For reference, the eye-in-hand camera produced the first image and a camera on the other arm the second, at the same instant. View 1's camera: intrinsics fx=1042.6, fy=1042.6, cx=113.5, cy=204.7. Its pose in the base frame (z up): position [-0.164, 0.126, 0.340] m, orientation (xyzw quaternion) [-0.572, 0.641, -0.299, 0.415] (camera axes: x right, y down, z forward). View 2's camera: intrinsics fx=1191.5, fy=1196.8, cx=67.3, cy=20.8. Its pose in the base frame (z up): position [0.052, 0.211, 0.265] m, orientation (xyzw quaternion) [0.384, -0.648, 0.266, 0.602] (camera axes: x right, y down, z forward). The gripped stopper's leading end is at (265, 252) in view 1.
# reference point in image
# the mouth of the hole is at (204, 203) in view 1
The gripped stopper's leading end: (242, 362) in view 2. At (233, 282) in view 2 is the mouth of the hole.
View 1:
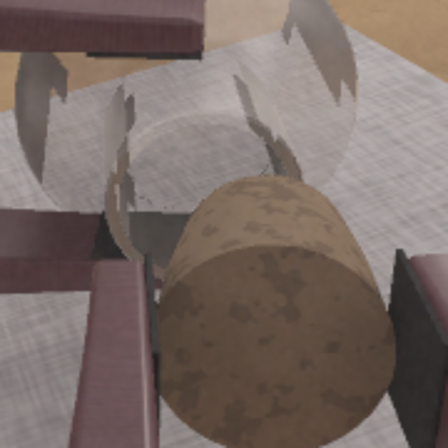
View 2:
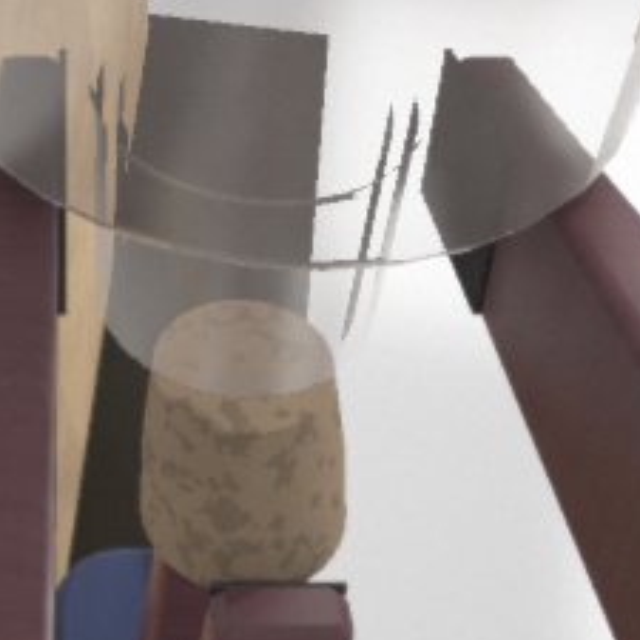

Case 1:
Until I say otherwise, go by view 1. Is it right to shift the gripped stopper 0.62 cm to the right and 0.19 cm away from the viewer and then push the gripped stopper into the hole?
Not yet. That move goes the wrong way. Tilt the gripped stopper's back end 6° to the right and 5° away from the viewer, pivoting on its leading end. Move the gripped stopper 0.62 cm to the left and 0.19 cm away from the viewer. Then slide it straight in.

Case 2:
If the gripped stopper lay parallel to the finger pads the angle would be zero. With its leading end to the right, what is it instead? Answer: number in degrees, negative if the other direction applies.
7
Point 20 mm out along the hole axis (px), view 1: (219, 279)
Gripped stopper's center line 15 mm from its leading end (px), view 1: (268, 313)
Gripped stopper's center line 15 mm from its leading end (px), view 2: (242, 455)
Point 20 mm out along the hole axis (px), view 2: (218, 407)
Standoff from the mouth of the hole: 1.93 cm
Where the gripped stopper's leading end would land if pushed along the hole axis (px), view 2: (259, 241)
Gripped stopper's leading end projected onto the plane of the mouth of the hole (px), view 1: (245, 181)
